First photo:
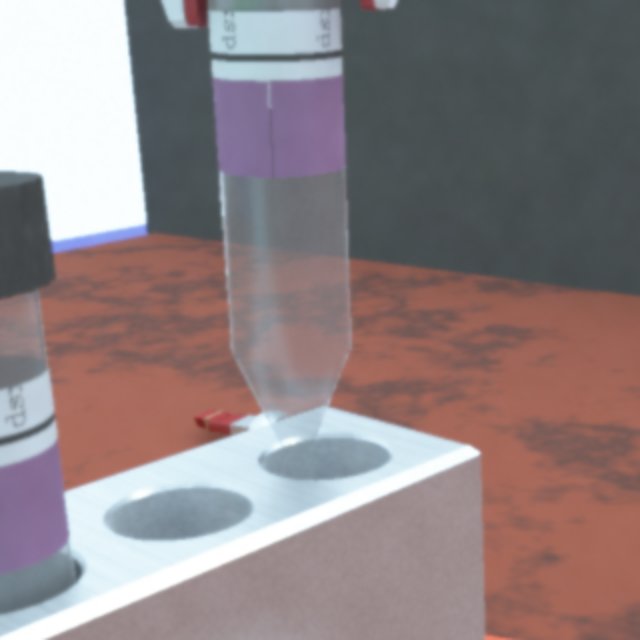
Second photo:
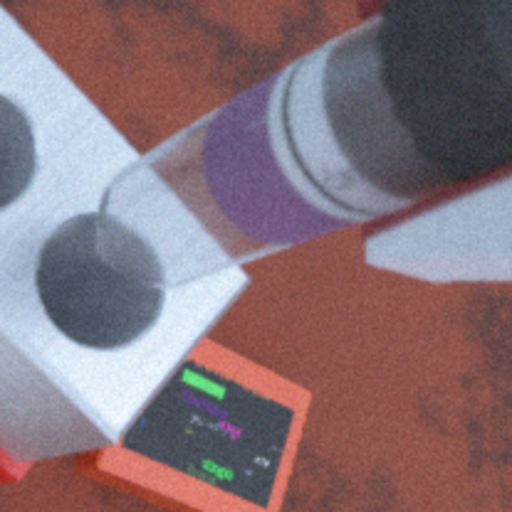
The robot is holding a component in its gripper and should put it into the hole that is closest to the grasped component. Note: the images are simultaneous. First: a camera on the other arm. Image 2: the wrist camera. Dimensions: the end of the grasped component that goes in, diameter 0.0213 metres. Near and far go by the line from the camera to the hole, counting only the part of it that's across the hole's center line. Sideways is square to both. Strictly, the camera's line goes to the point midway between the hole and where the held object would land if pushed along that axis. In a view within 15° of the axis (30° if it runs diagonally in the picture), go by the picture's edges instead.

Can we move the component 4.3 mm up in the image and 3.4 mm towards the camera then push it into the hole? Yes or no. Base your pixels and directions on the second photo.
No. That move goes the wrong way. Swing the component's rear end 3° away from the camera, pivoting on its leading end. Shift the component 4.3 mm down in the image and 3.4 mm towards the camera. Then slide it straight in.
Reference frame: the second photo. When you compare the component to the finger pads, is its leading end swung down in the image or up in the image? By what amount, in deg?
5° up
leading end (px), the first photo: (297, 447)
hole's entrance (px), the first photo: (326, 455)
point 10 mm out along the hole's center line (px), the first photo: (323, 403)
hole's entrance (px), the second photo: (102, 281)
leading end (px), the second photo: (110, 249)
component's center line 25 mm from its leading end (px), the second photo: (178, 214)
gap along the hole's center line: 1.4 mm
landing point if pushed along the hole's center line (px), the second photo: (106, 251)
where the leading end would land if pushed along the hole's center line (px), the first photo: (297, 454)
